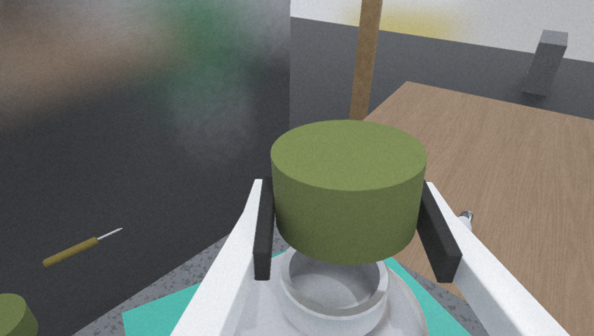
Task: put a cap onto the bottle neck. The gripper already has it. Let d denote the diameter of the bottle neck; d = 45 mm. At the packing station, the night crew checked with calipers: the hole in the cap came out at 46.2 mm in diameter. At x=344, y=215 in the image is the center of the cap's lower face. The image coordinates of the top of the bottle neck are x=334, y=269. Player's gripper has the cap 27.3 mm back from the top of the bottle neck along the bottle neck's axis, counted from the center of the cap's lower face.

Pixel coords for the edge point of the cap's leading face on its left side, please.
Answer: x=277, y=210
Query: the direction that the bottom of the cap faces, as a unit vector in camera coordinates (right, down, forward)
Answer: [0.03, 0.87, 0.49]
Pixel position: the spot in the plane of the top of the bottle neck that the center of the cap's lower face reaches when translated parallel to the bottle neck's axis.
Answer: x=338, y=266
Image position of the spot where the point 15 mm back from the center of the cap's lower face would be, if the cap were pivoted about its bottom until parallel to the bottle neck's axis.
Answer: x=348, y=182
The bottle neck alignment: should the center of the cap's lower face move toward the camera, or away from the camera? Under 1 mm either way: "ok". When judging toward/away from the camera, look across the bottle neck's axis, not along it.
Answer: toward
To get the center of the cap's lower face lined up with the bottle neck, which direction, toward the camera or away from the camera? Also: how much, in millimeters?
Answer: toward, 2 mm
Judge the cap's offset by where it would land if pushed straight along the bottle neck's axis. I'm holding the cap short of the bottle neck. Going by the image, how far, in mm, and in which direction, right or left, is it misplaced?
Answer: 2 mm, right
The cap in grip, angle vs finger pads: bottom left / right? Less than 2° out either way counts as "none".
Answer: right
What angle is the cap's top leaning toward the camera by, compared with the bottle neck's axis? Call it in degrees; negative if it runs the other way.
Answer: -3
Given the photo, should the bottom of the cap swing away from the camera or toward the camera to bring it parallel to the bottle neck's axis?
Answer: away
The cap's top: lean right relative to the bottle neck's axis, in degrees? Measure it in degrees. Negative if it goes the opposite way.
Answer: -4
